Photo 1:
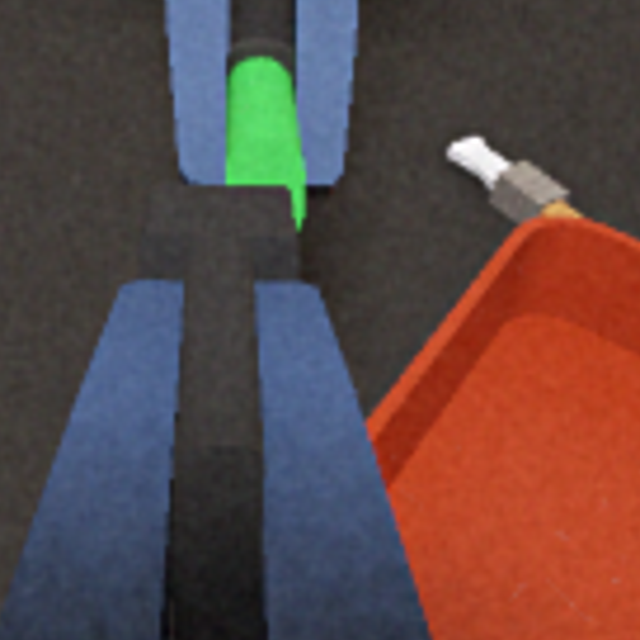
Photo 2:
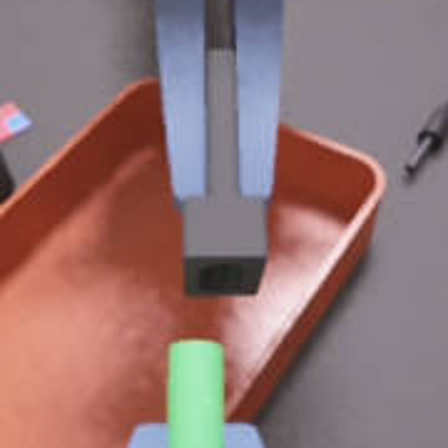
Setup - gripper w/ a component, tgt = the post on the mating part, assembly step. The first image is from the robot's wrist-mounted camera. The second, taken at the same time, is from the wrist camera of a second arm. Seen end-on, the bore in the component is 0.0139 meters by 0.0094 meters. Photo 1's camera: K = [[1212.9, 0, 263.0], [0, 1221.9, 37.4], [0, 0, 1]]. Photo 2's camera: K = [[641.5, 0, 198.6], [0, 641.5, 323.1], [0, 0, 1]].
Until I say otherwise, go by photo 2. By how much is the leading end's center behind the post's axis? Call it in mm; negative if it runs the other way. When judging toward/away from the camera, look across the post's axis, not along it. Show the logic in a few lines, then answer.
Photo 2: leading end at x=223, y=279, post at x=195, y=352
Photo 1: leading end at x=218, y=270, post at x=264, y=192
Let g be the gap along the axis, d the offset away from photo 2's camera, and s the offset to the right in photo 2
s ≈ 4.9 mm
In photo 2 it looks 13.0 mm out along the axis: 0.96 g - 0.27 d + 0.01 s = 13.0
In photo 1 it looks 7.3 mm out along the axis: 0.41 g + 0.9 d - 0.1 s = 7.3
Solving: g = 14.1 mm, d = 2.2 mm
=> 2.2

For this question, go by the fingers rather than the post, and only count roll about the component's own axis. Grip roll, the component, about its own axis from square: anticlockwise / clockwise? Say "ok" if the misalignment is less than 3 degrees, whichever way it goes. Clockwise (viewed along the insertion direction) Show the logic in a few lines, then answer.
Across its leading end, its midline runs from x=183, y=279 to x=263, y=279
Square in the fingers, that would run from x=183, y=279 to x=263, y=279
So it's rolled about 0°
=> ok

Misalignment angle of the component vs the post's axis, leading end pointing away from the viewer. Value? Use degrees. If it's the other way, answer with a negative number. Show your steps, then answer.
Leading end at x=223, y=279
30 mm back along its center line: x=220, y=133
If it were straight, that would be at x=221, y=134
The difference has a component of 0.7 px toward the viewer
At about 3.08 px/mm, that's 0.7 / 3.08 = 0.2 mm
Its tail end leans asin(0.2 / 30) = 0° that way
=> 0

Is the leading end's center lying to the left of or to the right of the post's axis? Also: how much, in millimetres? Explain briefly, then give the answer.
Leading end at x=223, y=279, post at x=195, y=352
Gap along the axis ≈ 14.1 mm
Pushed straight on, it lands at x=224, y=355
Its miss has a component of 28.8 px to the right
Scale that way ≈ 5.9 px/mm
Offset = 28.8 / 5.9 = 4.9 mm
=> 4.9 mm right
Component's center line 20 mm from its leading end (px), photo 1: x=217, y=383
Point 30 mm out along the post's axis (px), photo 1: x=273, y=337
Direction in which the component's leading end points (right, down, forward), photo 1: [-0.03, -0.29, 0.96]
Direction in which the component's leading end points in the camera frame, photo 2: [0.01, 0.95, -0.30]
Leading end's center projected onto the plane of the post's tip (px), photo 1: x=219, y=208

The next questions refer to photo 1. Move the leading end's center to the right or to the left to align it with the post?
Right

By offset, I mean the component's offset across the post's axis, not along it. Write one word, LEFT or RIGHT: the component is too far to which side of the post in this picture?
LEFT
